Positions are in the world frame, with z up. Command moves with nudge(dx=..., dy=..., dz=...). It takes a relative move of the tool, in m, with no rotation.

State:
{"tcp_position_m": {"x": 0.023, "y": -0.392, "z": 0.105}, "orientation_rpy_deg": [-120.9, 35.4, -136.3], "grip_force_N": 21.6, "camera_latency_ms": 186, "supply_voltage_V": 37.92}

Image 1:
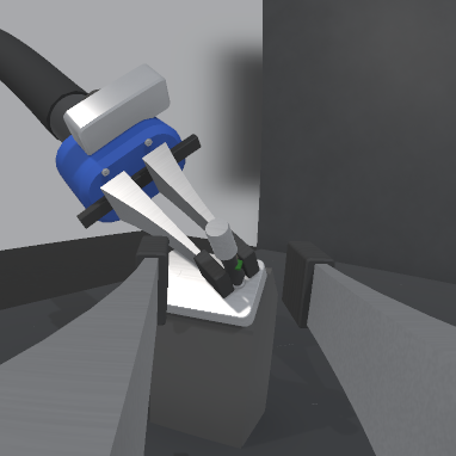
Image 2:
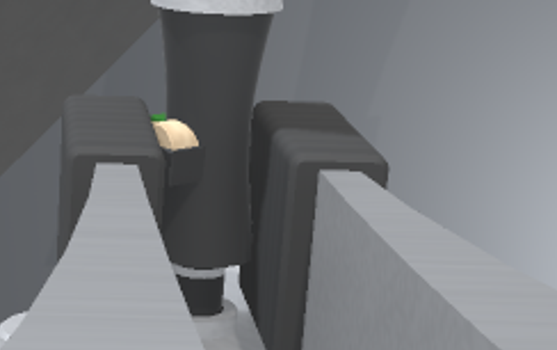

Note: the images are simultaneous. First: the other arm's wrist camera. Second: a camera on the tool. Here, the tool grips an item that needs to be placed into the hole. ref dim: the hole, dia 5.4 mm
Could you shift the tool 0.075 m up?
nudge(dx=0.000, dy=0.000, dz=0.075)
